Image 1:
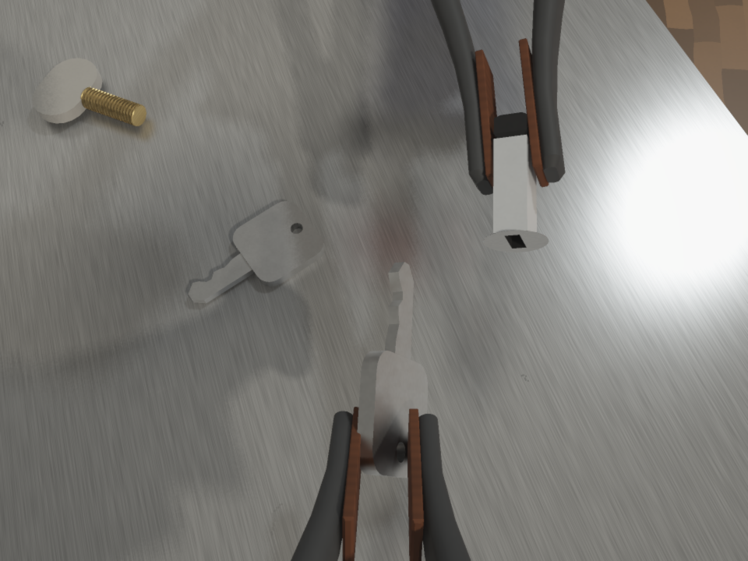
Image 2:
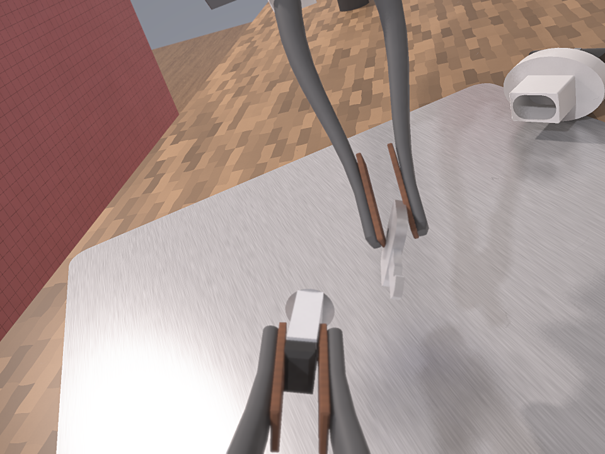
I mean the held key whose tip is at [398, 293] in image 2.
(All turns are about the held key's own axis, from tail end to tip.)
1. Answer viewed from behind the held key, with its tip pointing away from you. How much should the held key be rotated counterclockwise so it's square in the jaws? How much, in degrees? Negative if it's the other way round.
-28

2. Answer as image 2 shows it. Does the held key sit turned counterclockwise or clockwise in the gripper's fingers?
clockwise

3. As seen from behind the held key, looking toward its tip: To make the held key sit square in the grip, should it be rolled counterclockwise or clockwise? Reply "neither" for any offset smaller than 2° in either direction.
clockwise

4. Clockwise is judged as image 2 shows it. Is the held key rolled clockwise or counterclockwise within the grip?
clockwise
